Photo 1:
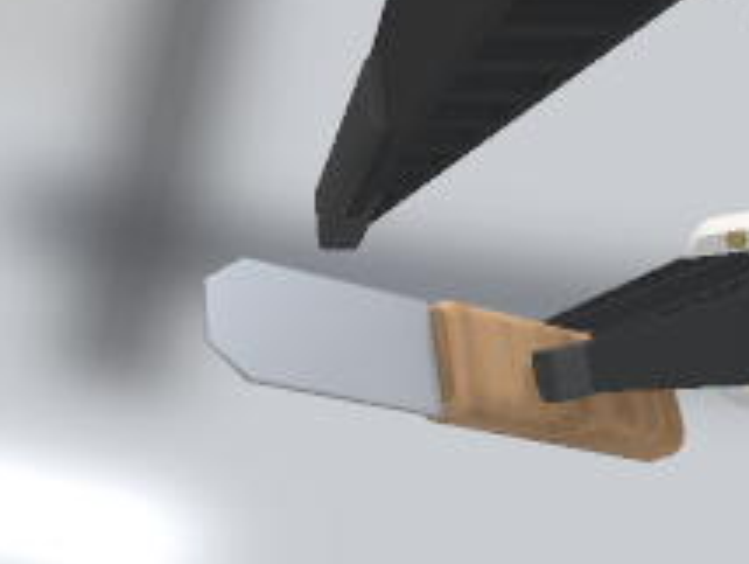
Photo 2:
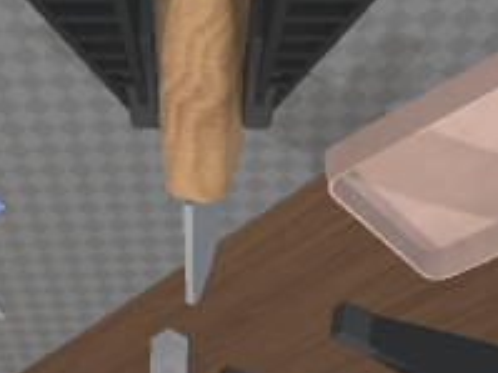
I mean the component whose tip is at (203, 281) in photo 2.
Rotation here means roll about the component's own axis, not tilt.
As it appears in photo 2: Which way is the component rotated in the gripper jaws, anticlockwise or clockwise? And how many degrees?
18 degrees clockwise

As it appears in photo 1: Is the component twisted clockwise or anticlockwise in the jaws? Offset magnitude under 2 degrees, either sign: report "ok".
Anticlockwise

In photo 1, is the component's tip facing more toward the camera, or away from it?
Toward

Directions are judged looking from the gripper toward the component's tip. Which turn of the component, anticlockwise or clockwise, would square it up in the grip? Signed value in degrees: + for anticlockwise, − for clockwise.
18
